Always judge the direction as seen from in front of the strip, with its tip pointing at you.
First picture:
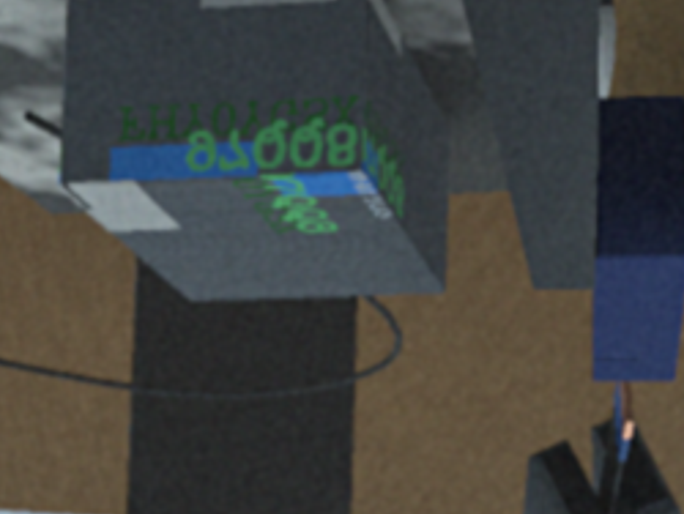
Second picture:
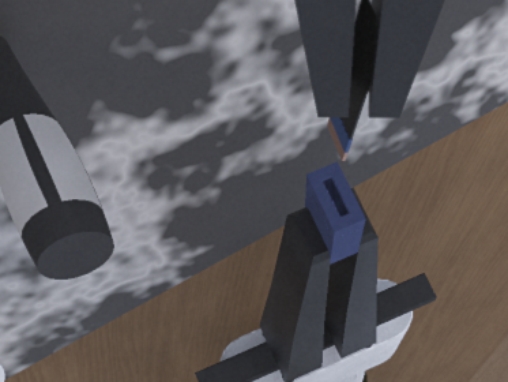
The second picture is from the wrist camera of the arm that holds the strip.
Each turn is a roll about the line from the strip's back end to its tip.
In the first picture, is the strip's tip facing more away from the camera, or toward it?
toward
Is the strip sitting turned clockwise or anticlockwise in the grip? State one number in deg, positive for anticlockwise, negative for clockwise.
-22
